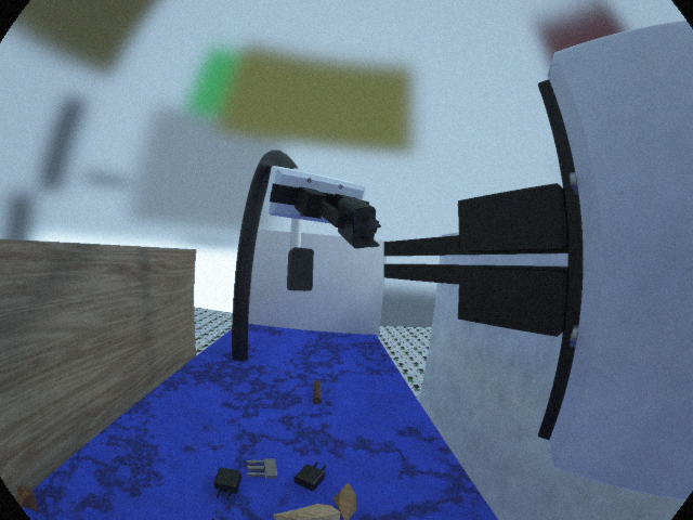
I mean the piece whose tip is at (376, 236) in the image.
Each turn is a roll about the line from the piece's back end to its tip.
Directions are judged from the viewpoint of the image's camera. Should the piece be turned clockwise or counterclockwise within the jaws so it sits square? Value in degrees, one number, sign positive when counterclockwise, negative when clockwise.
-14

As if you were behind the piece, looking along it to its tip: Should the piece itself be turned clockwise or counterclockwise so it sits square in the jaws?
counterclockwise
